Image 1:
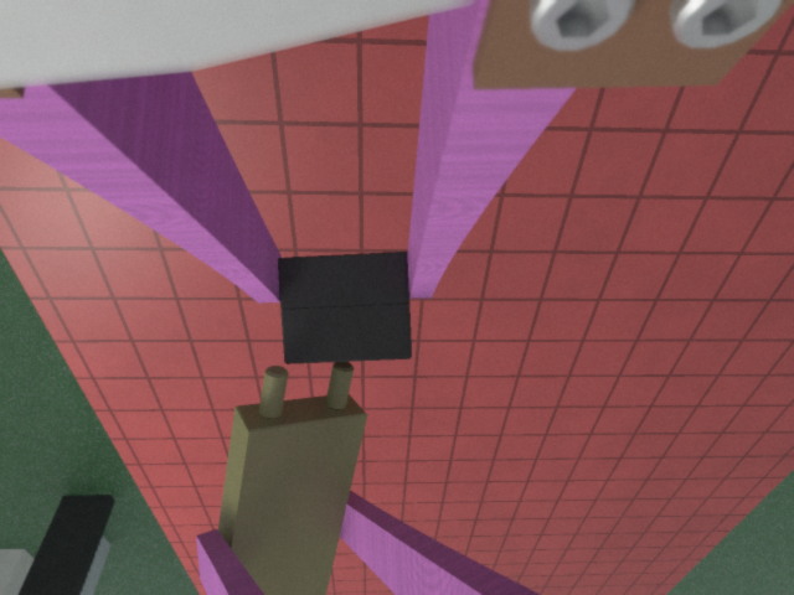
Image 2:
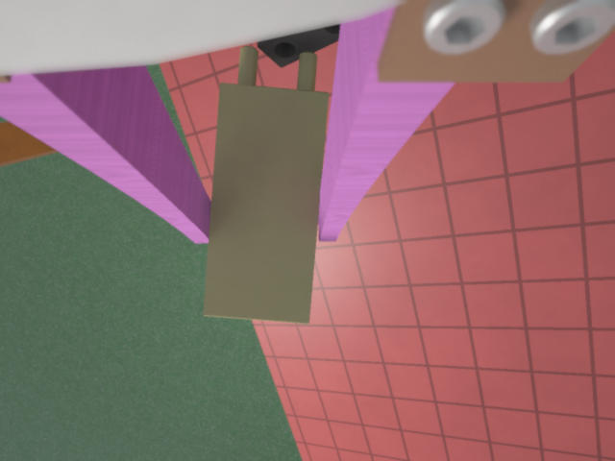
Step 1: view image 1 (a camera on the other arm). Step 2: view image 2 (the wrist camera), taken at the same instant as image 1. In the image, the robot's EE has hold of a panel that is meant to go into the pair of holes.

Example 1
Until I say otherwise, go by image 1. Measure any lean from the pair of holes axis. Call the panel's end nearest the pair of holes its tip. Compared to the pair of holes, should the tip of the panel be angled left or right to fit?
Left.
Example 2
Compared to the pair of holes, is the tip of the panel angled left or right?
Right.
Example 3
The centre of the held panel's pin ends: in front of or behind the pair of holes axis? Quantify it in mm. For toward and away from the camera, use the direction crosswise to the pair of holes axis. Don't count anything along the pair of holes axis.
In front, 0.7 mm
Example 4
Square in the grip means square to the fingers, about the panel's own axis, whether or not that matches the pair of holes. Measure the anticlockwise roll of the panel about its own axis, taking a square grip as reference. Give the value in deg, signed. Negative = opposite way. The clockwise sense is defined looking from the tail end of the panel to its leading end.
+1
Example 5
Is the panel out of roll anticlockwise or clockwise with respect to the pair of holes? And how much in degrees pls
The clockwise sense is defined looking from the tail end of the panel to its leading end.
Clockwise, 35°
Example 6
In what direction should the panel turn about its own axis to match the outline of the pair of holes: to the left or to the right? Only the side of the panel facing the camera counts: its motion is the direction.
Left
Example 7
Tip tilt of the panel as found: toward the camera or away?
As found, the tip is tilted 15° toward the camera.
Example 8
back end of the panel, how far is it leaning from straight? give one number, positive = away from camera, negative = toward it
+15°
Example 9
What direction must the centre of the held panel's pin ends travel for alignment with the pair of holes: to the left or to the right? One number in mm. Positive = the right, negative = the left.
+9.2
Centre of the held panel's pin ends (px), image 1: [311, 366]
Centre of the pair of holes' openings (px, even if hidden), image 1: [350, 356]
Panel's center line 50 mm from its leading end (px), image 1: [280, 533]
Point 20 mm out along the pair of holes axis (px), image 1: [355, 437]
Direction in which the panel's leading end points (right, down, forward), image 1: [0.22, -0.93, -0.31]
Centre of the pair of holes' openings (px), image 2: [309, 38]
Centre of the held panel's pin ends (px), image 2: [279, 51]
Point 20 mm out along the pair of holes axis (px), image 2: [310, 99]
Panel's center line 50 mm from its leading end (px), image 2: [265, 224]
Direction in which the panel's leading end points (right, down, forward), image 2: [0.08, -1.00, -0.05]
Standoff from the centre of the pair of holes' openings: 1.7 mm
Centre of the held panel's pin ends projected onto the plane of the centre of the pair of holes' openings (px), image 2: [279, 46]
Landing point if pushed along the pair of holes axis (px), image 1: [311, 360]
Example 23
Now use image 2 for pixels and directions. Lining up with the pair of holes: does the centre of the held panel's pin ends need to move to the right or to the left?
Right
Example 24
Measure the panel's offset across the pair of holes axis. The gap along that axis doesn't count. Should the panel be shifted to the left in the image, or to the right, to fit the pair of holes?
It should be shifted to the right.
